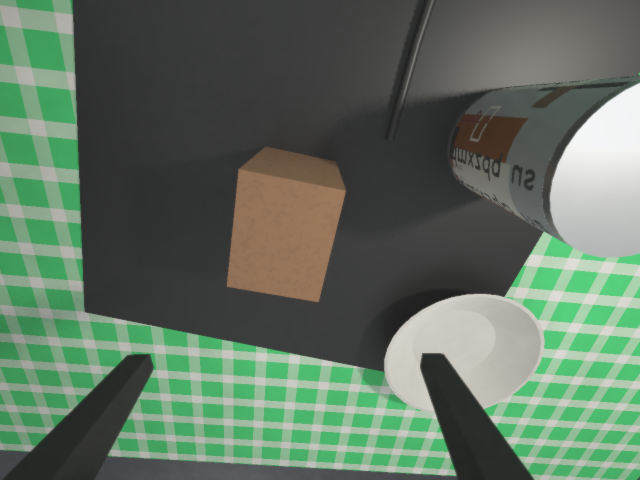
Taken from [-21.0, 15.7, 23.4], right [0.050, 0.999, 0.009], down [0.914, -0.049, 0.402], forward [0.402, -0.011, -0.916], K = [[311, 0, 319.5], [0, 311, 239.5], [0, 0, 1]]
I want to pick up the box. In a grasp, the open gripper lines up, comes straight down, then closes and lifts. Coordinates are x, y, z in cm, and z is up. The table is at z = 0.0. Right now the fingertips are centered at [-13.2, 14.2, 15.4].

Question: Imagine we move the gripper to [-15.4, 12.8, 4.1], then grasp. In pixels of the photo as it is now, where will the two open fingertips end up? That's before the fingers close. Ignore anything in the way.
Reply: [206, 201] and [347, 201]

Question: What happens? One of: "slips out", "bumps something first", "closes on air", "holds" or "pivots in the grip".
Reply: holds

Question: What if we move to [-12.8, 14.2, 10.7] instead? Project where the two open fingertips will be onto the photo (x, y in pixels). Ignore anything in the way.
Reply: [201, 292] and [390, 291]

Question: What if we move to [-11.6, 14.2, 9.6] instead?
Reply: [213, 298] and [384, 298]
